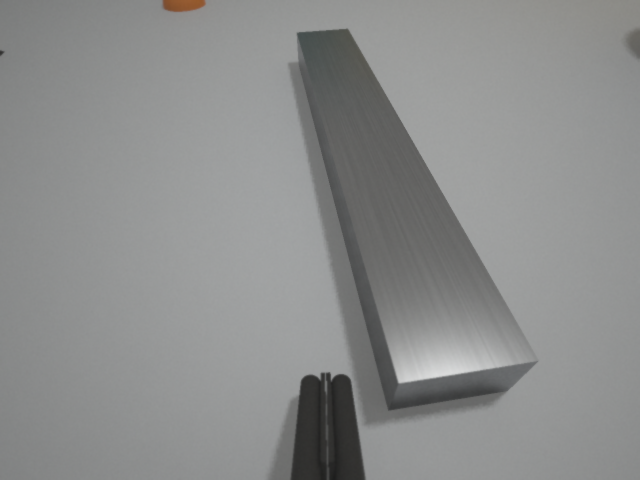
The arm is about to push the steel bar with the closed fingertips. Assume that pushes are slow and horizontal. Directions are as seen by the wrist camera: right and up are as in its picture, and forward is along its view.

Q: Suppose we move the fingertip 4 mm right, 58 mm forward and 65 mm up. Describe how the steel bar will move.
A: It slides along with almost no turn.
